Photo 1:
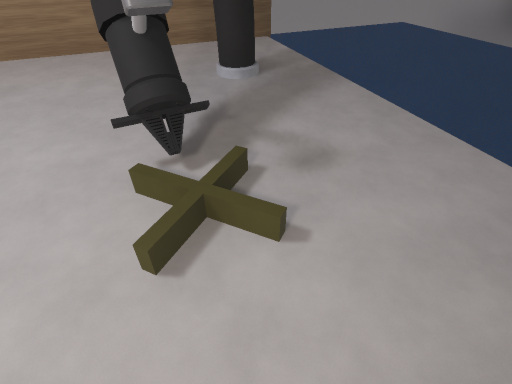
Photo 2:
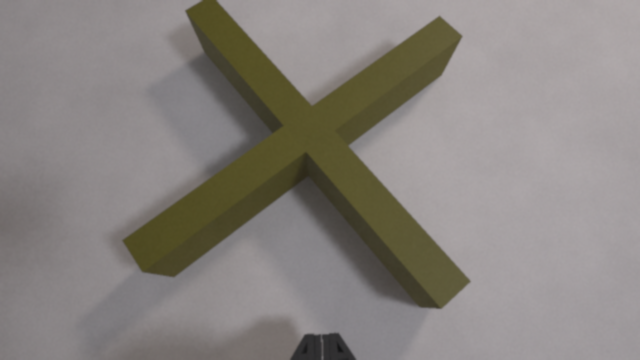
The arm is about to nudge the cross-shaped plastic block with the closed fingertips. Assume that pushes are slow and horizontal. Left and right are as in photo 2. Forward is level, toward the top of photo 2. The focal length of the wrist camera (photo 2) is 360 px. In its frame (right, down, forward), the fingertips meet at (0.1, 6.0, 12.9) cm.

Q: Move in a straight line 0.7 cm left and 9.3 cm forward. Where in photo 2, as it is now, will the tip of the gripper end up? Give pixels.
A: (305, 115)

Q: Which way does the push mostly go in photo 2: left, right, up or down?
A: up

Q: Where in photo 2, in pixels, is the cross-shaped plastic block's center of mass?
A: (310, 143)

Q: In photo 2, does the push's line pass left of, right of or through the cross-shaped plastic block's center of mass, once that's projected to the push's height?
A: Through it

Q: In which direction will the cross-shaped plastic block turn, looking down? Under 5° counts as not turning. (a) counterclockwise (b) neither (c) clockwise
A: b
